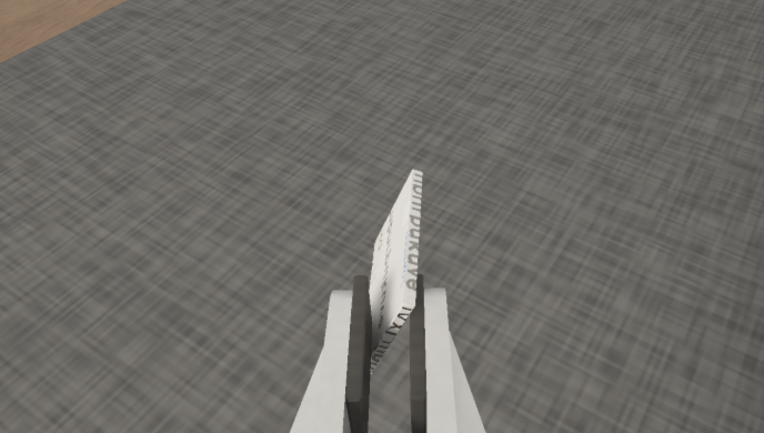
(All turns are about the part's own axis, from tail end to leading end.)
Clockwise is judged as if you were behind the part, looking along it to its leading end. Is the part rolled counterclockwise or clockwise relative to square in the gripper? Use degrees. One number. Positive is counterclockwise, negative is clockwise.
-21
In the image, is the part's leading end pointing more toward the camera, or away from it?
away
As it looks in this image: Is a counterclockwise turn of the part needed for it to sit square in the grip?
yes
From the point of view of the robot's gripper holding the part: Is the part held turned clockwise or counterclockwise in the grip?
clockwise
